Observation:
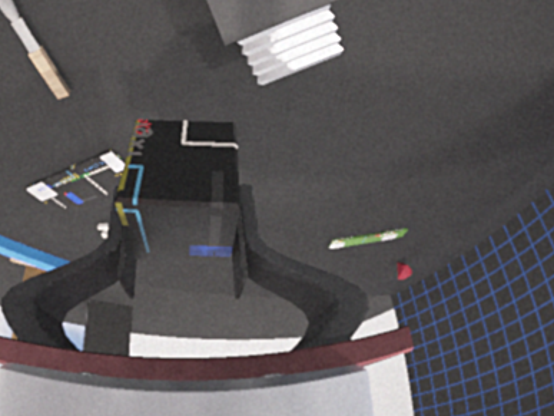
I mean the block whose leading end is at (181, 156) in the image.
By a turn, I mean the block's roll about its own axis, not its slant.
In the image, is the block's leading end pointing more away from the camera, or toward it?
toward

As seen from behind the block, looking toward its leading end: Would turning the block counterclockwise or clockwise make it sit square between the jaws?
clockwise

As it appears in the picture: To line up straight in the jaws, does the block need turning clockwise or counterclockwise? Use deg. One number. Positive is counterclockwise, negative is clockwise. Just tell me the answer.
+3.9

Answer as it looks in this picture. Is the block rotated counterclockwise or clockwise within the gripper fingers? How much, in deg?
clockwise, 3.9°
